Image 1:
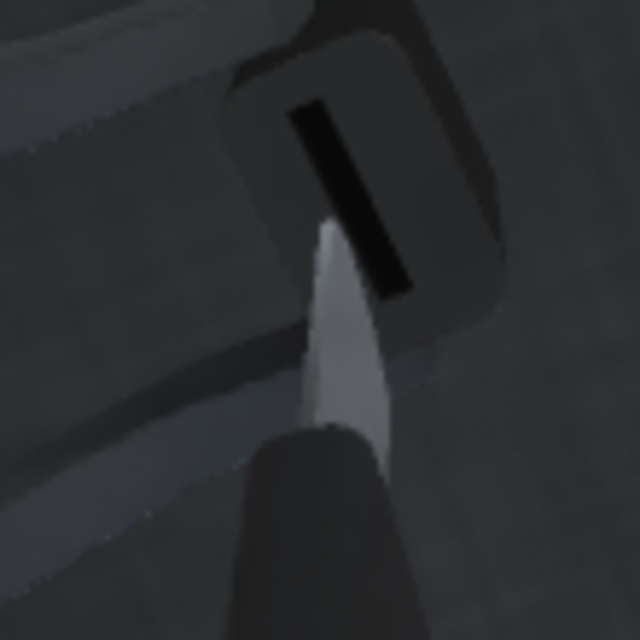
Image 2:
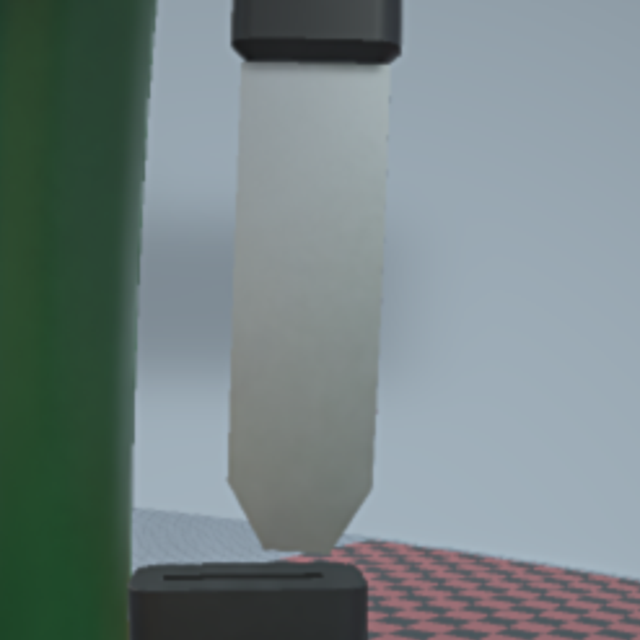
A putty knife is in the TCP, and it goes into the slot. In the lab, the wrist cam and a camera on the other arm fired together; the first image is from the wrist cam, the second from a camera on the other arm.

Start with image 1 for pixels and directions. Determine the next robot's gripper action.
Tilt the putty knife's tail end 2° toward the top of the picture, pivoting on its tip. Roll it 9° counterclockwise, as seen from its tail end. Shift the putty knife 6.7 mm toward the top of the picture. Then slide it straight in.
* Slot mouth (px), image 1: [351, 201]
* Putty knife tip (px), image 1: [357, 284]
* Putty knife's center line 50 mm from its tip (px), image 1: [344, 505]
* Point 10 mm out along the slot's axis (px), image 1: [348, 229]
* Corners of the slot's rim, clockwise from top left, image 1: [286, 112], [321, 96], [414, 288], [380, 304]
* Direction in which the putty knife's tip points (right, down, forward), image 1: [0.02, -0.48, 0.88]
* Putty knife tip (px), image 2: [296, 551]
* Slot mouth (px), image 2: [242, 576]
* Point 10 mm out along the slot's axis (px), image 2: [242, 493]
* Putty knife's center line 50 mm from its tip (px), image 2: [313, 126]
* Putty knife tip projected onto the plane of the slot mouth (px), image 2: [296, 579]
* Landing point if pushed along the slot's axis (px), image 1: [358, 274]
